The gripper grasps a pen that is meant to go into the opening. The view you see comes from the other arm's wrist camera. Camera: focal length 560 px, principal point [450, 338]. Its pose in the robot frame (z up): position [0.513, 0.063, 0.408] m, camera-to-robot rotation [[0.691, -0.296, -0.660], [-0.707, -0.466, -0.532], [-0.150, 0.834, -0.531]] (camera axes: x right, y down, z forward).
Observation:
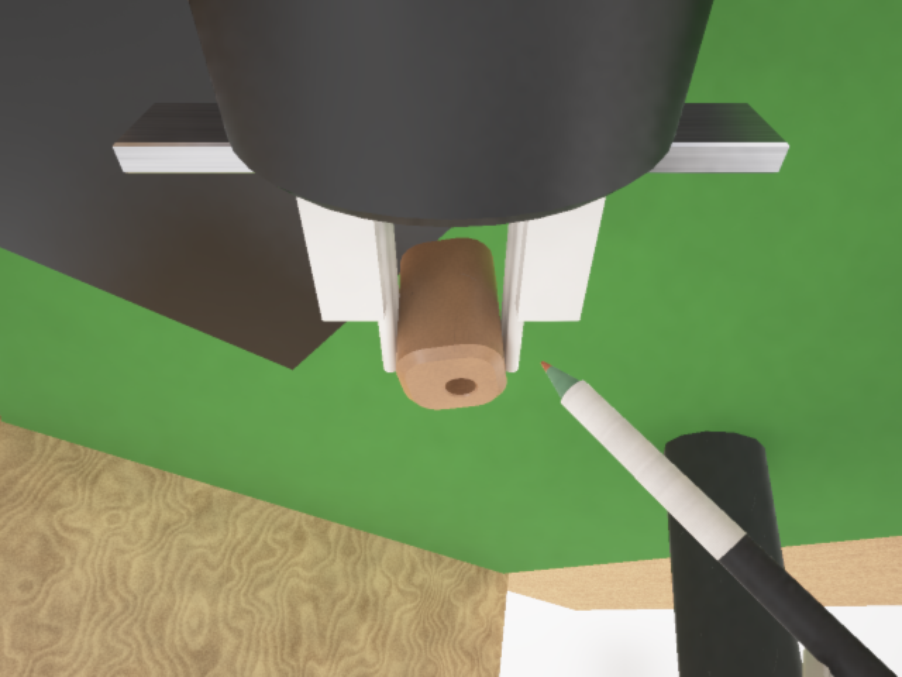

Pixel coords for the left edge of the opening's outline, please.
[445, 389]
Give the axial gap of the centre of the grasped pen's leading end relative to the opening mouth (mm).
1.4
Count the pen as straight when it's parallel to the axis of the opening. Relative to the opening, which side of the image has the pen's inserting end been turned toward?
Left
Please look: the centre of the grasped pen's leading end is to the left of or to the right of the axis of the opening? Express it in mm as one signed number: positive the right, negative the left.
19.7
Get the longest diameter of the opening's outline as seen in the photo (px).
31
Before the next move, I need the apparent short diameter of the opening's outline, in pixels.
17
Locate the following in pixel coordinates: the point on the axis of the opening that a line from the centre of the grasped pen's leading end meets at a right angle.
[460, 392]
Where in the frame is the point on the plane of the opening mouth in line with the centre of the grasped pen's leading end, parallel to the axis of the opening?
[541, 357]
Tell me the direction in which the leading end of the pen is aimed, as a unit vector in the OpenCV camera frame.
[-0.59, -0.63, 0.51]
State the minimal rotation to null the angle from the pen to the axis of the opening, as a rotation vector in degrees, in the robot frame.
[-24, -25, 3]
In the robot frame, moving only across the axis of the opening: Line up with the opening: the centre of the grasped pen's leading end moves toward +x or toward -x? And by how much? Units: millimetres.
21.2 mm -x
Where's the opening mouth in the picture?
[460, 388]
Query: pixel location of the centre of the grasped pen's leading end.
[541, 362]
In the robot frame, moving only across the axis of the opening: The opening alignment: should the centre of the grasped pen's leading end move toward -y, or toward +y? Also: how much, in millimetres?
4.3 mm +y
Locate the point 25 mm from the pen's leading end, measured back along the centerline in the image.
[623, 441]
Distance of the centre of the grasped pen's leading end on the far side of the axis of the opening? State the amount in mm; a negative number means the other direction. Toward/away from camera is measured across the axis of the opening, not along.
-9.9
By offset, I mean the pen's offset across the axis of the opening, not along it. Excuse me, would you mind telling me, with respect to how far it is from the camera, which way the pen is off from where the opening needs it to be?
Too near the camera
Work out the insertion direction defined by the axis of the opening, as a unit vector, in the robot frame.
[-0.19, 0.06, -0.98]
